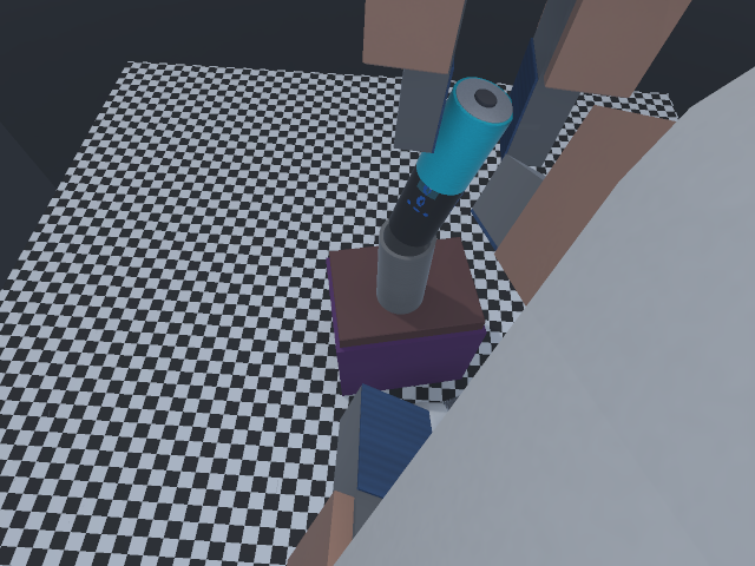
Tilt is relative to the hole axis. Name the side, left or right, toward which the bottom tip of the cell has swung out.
left

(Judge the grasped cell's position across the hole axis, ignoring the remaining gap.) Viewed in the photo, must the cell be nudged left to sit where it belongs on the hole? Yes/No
Yes

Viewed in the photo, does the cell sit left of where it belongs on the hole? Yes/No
No
